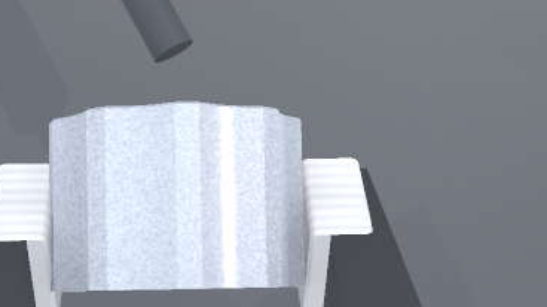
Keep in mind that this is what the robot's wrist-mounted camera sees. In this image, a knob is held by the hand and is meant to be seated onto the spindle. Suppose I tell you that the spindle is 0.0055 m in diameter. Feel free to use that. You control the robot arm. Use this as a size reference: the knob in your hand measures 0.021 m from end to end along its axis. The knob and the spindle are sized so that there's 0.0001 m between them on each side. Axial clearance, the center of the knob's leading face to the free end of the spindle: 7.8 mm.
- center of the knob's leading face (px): (175, 123)
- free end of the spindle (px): (173, 51)
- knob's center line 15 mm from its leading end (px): (177, 241)
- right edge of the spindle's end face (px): (192, 40)
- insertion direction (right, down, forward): [-0.48, -0.88, 0.05]
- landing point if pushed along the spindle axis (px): (145, 70)
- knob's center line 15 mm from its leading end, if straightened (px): (231, 226)
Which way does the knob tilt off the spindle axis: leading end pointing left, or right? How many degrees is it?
27° right
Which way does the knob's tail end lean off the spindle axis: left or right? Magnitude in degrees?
27° left
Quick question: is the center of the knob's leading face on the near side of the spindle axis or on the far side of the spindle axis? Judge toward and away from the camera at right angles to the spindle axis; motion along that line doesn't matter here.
far side
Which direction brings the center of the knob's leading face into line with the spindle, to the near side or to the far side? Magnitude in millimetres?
2 mm to the near side
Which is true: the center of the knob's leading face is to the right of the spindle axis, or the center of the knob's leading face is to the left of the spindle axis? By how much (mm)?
4 mm left
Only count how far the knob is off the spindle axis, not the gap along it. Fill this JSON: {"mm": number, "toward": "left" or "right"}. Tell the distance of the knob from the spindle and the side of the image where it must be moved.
{"mm": 4, "toward": "right"}
